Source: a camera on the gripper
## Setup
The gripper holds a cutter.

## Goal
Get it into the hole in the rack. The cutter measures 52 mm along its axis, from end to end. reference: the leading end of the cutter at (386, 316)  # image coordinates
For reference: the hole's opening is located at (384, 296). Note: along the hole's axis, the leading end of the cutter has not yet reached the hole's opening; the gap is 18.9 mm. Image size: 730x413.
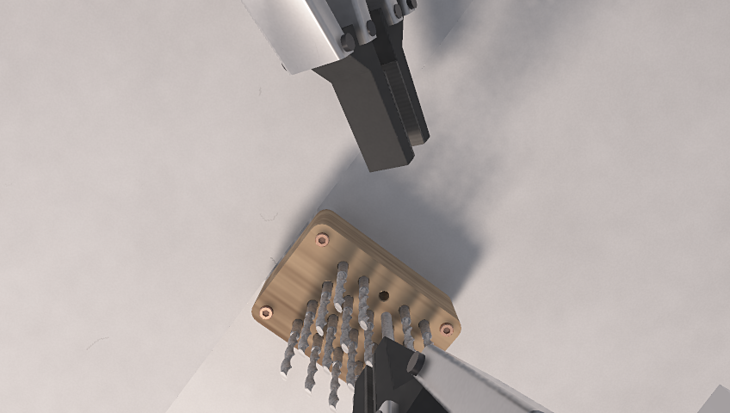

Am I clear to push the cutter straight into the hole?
Yes. It's lined up and straight, so push it straight in.
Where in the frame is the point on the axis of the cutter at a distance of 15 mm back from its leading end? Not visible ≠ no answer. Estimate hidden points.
(387, 335)
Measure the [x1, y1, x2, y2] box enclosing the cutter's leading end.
[380, 311, 391, 321]
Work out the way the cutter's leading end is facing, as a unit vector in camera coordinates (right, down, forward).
[0.01, -0.22, 0.97]
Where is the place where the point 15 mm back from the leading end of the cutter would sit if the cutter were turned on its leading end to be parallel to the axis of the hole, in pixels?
(387, 335)
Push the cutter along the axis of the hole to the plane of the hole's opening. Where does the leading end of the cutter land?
(384, 296)
